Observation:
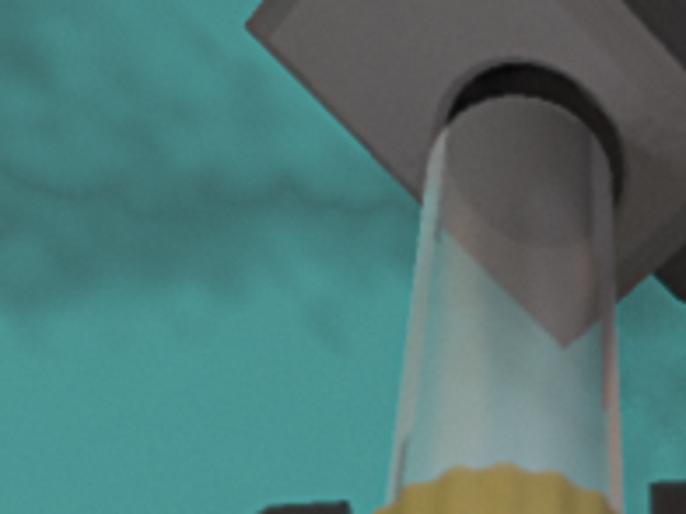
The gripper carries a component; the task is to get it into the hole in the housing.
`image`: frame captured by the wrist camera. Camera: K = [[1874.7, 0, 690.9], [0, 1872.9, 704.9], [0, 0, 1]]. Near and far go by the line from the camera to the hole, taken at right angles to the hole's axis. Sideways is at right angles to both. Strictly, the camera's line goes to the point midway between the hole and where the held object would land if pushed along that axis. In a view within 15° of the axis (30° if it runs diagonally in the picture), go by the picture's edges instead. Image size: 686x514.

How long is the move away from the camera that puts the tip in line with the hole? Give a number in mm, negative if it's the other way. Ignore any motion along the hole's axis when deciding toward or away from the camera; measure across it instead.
0
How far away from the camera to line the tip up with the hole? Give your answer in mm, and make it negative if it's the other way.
0
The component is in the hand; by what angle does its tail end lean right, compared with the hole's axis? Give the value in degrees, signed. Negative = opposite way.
16
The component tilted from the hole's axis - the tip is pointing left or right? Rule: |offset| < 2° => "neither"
Left
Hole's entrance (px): (529,161)
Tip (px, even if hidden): (519,178)
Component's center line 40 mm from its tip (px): (506,491)
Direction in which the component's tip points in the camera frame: [-0.05, -0.66, 0.75]
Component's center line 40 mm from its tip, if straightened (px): (264,452)
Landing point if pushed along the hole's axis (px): (530,167)
